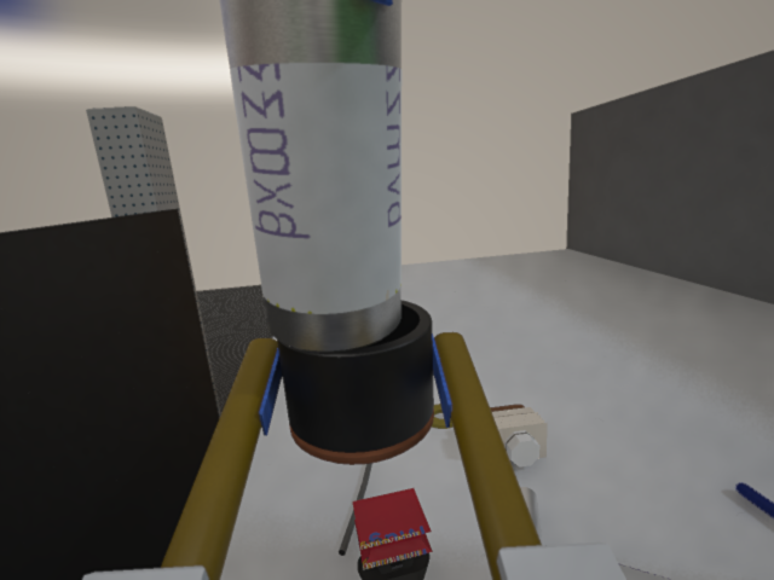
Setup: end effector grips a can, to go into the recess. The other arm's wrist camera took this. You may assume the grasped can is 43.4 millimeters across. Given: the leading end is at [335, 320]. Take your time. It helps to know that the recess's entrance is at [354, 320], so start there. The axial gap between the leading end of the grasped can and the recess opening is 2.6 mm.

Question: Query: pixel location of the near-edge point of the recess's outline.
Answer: [358, 348]

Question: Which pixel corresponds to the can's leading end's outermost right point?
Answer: [394, 316]

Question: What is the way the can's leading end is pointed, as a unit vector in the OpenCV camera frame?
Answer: [0.01, 0.91, 0.41]

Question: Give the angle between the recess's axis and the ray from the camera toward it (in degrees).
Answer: 69°

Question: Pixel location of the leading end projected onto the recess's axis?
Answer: [354, 313]

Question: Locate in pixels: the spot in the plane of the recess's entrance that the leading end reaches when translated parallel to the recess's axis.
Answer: [336, 327]

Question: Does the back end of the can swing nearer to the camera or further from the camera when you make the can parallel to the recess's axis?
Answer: Further

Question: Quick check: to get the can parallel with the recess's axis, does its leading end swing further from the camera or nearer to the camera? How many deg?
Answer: Nearer, 7°

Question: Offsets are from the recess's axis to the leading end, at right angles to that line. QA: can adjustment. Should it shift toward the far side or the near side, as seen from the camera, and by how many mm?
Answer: Far side, 4.9 mm

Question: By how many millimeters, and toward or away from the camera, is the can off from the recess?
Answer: 4.9 mm toward the camera.

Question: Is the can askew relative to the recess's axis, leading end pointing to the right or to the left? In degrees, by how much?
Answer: Left, 1°
